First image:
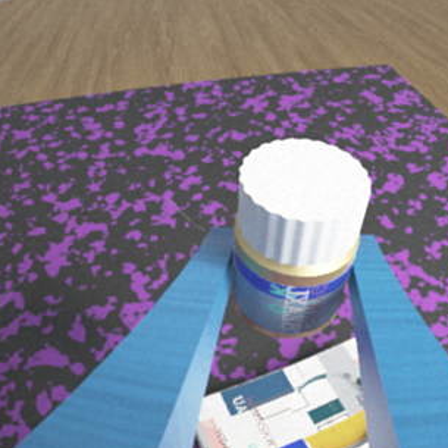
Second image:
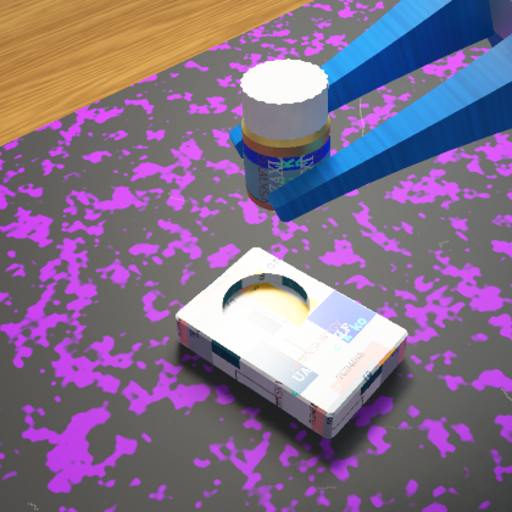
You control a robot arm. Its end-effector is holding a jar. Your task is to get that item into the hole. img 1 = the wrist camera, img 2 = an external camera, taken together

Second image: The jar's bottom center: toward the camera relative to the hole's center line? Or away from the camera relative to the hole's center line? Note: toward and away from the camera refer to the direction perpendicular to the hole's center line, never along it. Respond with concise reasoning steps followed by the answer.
The second image: bottom at (288, 191), hole at (265, 304)
The first image: bottom at (285, 298), hole at (336, 410)
Let g be the gap along the axis, d the offset away from the second image's camera, and s the offset to the right in the second image
s ≈ 8.4 mm
In the second image it looks 36.4 mm out along the axis: 0.67 g + 0.75 d - 0.01 s = 36.4
In the first image it looks -20.6 mm across the axis (right is positive): 1.0 d - 0.09 s = -20.6
Solving: g = 76.7 mm, d = -19.8 mm
Final answer: toward

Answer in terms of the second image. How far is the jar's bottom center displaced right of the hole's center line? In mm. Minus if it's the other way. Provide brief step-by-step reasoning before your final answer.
Bottom at (288, 191), hole at (265, 304)
Gap along the axis ≈ 77.1 mm
Pushed straight in, it lands at (287, 343)
Its miss has a component of 21.1 px right
Scale that way ≈ 2.52 px/mm
Offset = 21.1 / 2.52 = 8.4 mm
Final answer: 8.4

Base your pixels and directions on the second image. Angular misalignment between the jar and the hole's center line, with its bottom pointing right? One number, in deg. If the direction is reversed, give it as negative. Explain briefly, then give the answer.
Bottom at (288, 191)
30 mm back along its center line: (285, 110)
If it were straight, that would be at (288, 113)
The difference has a component of 3.1 px left
At about 3.37 px/mm, that's 3.1 / 3.37 = 0.9 mm
Its top leans asin(0.9 / 30) = 2° that way, so its bottom points right
Final answer: 2

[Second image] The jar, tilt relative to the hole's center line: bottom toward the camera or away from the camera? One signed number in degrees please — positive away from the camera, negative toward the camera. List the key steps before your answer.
If it were straight, the jar would be seen about 49° from end-on
It's seen about 53° from end-on
Its top leans 53 - 49 = 4° away from the camera, so its bottom points toward the camera
Final answer: -4
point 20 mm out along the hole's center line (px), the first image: (343, 390)
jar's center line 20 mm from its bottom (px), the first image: (294, 245)
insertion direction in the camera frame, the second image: [0.02, 0.68, 0.73]
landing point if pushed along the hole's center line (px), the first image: (280, 409)
